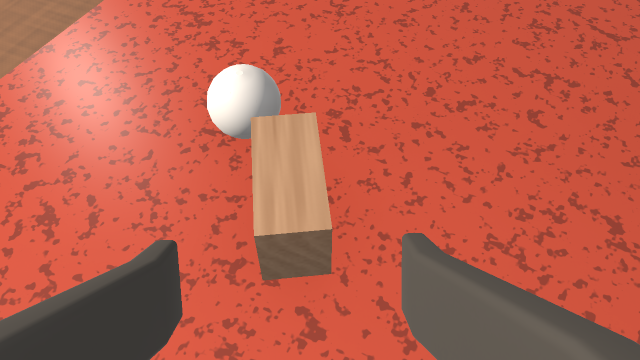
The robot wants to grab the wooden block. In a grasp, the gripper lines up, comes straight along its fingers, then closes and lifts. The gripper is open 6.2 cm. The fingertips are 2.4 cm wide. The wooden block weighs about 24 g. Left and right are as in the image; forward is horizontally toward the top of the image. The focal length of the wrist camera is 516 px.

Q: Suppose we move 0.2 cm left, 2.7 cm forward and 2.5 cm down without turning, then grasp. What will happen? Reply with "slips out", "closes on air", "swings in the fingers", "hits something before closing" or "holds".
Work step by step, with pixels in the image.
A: Open fingertips: [201, 244] and [378, 239]
Their height above the table: 1.4 cm
Way in: clear.
The fingers overlap it by 1.5 cm from their tips.
Width at the pads: 2.5 cm
Once gripped, the pads press on it head-on.
Weight: about 24 g
Center of mass: [290, 193]
The pads can hold that.
Answer: holds
